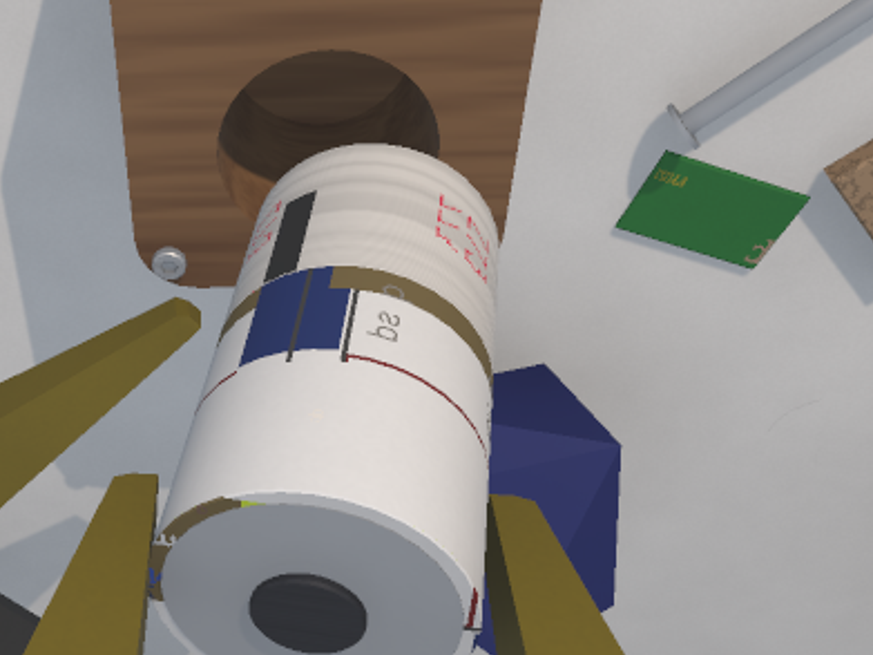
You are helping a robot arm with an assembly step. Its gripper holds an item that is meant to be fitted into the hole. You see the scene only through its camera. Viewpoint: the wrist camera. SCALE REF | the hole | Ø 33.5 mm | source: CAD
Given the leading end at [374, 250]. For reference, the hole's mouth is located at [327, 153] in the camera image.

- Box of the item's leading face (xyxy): [256, 142, 499, 344]
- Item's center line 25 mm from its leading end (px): [352, 369]
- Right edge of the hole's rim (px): [439, 141]
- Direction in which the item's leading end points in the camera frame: [0.21, -0.67, 0.72]
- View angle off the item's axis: 35 deg
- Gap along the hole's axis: 23.9 mm
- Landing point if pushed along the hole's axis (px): [364, 157]
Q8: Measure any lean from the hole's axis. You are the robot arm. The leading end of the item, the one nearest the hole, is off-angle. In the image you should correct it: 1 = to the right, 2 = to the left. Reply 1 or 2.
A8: 2
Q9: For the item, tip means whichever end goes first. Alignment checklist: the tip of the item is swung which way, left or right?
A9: right
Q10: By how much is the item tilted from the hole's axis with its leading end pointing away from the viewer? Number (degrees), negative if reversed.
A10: 1
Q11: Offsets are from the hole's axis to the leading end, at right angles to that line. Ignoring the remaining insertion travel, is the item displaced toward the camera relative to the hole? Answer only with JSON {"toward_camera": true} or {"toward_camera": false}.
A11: {"toward_camera": false}
